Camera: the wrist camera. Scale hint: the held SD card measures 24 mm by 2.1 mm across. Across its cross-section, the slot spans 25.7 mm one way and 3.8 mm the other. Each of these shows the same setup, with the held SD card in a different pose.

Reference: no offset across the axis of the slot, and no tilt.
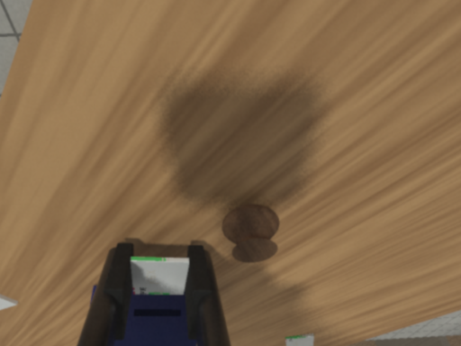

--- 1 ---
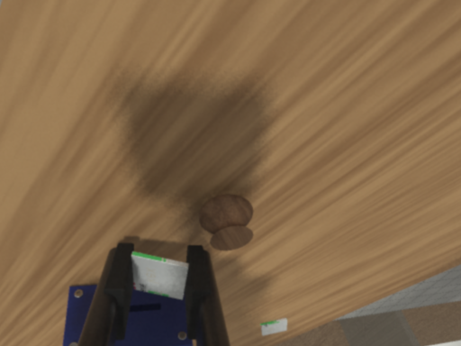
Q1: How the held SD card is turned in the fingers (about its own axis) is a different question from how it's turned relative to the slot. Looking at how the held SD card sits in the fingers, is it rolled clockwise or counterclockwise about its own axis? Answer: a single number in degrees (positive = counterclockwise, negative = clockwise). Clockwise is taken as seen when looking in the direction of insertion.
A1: -12.4
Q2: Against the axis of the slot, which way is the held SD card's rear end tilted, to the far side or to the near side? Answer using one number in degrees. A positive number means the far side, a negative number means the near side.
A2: -0.6
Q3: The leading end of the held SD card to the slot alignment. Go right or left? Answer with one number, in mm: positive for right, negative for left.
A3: -10.0
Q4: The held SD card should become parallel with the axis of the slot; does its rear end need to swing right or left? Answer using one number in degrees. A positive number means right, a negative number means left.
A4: 2.6

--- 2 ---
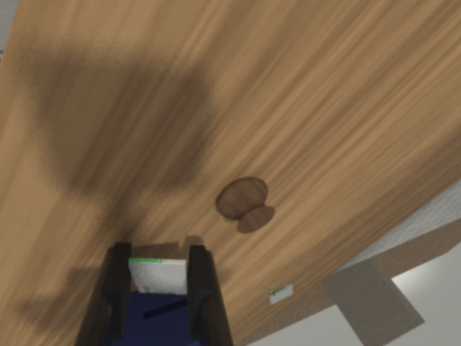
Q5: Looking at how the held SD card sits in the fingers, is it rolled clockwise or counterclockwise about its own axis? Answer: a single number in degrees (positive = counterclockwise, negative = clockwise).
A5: -4.5
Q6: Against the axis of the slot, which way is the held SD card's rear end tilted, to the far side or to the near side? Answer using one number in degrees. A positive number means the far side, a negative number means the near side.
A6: -2.5
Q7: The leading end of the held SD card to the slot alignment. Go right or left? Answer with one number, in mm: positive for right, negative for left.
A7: 2.3
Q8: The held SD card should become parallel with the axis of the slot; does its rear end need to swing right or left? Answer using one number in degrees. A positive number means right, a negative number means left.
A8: 6.6

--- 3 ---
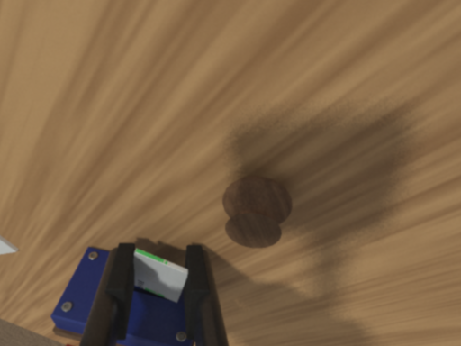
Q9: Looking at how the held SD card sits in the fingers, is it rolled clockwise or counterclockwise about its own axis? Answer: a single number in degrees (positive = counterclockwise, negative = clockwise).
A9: -20.8
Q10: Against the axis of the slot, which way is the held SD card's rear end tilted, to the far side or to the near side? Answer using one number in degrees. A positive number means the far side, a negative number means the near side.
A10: -2.7
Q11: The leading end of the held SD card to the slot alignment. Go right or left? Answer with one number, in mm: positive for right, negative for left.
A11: -4.8
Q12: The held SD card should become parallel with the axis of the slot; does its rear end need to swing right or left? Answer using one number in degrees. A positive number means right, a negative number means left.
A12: -4.5

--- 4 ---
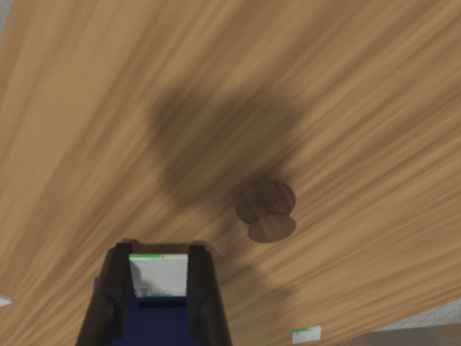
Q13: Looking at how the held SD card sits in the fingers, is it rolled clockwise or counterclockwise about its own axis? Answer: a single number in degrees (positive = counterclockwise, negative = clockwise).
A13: -0.1
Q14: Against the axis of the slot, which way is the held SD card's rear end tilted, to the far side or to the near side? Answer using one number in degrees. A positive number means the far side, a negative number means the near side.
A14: 3.2
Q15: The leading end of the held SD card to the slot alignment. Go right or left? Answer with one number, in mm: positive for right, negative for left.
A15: 2.3
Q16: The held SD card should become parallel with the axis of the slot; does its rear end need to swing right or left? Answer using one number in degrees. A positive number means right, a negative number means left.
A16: 3.8
